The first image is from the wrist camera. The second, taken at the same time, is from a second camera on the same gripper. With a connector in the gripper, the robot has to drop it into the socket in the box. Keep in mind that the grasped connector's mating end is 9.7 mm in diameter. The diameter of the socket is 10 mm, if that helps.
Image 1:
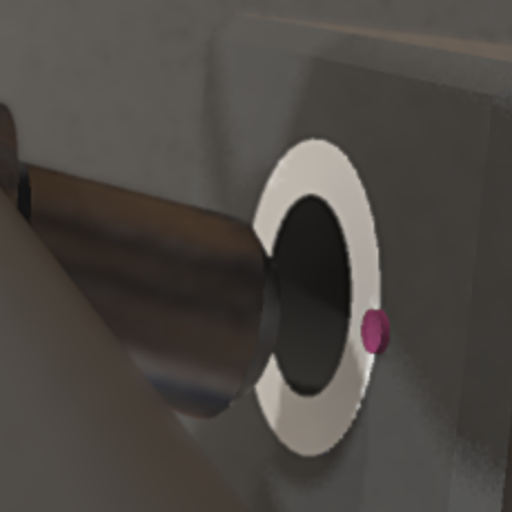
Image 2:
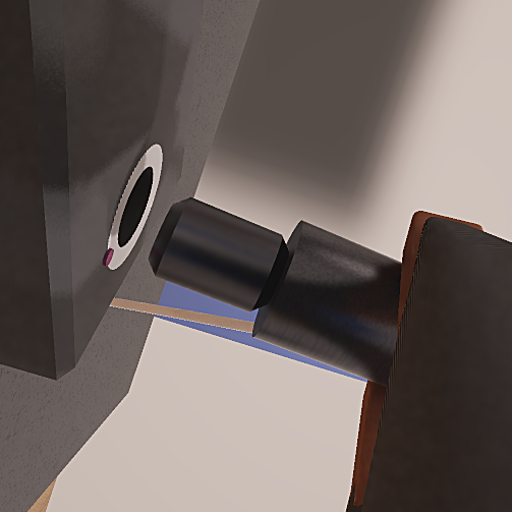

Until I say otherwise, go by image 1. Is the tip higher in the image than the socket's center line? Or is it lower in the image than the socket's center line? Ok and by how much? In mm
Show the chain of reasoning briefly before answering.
Tip at (248, 324), socket at (307, 294)
Gap along the axis ≈ 4.1 mm
Pushed straight in, it lands at (333, 334)
Its miss has a component of 36.8 px toward the bottom of the picture
Scale that way ≈ 20.96 px/mm
Offset = 36.8 / 20.96 = 1.8 mm
Answer: lower, 1.8 mm

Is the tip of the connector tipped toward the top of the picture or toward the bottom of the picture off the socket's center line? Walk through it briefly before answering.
Tip at (248, 324)
10 mm back along its center line: (46, 272)
If it were straight, that would be at (42, 301)
The difference has a component of 29.8 px toward the top of the picture
At about 21.37 px/mm, that's 29.8 / 21.37 = 1.4 mm
Its rear end leans asin(1.4 / 10) = 8° that way, so its tip points toward the bottom of the picture
Answer: down

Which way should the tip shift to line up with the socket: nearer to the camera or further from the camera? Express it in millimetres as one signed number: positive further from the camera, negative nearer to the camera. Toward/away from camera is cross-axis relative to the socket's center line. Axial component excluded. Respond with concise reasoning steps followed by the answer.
Image 1: tip at (248, 324), socket at (307, 294)
Image 2: tip at (160, 231), socket at (135, 206)
Let g be the gap along the axis, d the offset away from image 1's camera, and s the offset downward in image 1
s ≈ 1.8 mm
In image 1 it looks 2.6 mm out along the axis: 0.92 g + 0.4 d = 2.6
In image 2 it looks 1.8 mm across the axis (down is positive): -0.88 d - 0.47 s = 1.8
Solving: g = 4.1 mm, d = -3.0 mm
Answer: 3.0
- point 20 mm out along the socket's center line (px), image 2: (301, 261)
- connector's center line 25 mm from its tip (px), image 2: (362, 311)
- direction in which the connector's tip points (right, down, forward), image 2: [-0.89, -0.39, -0.25]
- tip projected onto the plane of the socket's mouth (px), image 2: (124, 219)

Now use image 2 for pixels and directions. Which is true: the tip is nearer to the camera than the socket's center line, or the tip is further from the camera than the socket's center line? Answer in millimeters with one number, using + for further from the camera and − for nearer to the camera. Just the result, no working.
-2.9

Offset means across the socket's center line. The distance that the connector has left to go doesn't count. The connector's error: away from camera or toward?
Toward the camera.
